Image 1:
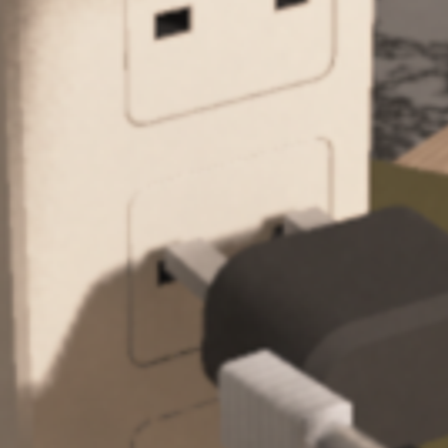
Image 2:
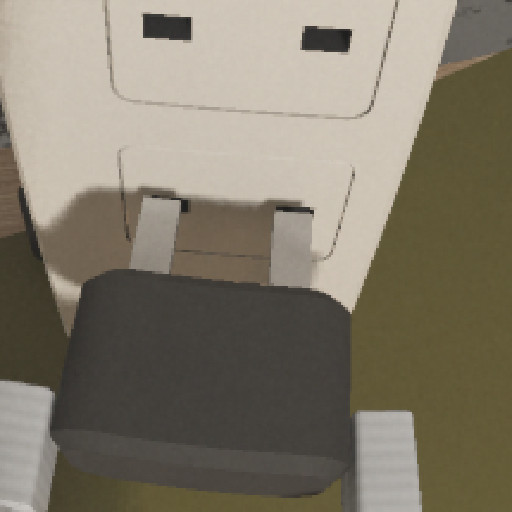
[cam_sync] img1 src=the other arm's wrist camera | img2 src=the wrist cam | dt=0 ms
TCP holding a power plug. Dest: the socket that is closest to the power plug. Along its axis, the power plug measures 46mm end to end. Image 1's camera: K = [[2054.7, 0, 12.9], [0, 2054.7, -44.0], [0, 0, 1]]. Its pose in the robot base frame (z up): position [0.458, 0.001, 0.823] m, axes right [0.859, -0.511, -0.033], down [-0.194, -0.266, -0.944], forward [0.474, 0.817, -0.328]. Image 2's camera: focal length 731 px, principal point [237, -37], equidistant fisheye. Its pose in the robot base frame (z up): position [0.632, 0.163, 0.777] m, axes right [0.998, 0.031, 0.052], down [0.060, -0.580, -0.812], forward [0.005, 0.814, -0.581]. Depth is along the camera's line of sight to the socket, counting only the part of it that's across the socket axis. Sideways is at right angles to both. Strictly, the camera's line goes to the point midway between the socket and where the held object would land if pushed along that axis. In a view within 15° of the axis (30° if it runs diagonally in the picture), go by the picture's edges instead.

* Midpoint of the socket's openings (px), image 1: [232, 251]
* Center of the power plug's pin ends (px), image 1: [240, 235]
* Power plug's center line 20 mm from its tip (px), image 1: [315, 295]
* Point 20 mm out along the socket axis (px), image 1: [308, 303]
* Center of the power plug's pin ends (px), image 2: [227, 210]
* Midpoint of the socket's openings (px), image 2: [232, 209]
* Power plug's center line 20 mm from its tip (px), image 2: [214, 317]
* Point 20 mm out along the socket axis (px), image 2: [224, 308]
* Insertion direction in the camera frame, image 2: [0.06, -0.58, 0.81]
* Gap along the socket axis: 3.4 mm
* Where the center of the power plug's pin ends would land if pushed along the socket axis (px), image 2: [228, 194]
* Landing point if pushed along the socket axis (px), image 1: [228, 227]
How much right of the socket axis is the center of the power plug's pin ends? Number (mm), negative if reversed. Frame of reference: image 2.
-0.9
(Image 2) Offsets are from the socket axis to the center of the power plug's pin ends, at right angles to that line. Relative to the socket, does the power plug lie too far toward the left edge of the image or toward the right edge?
It lies too far toward the left edge.
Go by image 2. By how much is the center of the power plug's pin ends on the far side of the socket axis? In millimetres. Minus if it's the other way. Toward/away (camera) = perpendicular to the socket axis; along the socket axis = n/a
-4.6
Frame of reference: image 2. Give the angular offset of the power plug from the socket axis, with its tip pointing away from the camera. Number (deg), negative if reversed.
-4
